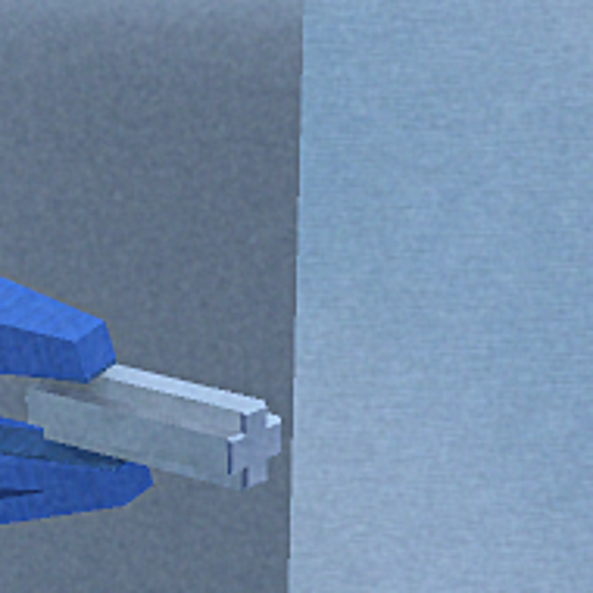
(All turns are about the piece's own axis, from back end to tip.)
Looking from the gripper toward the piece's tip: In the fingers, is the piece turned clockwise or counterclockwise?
Counterclockwise

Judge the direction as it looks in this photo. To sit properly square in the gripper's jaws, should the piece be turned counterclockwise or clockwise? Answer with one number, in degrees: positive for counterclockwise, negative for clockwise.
13

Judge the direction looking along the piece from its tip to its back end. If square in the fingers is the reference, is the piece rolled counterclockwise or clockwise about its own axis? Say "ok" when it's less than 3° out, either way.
Clockwise

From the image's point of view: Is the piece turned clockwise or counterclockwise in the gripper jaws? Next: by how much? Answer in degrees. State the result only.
Clockwise, 13°
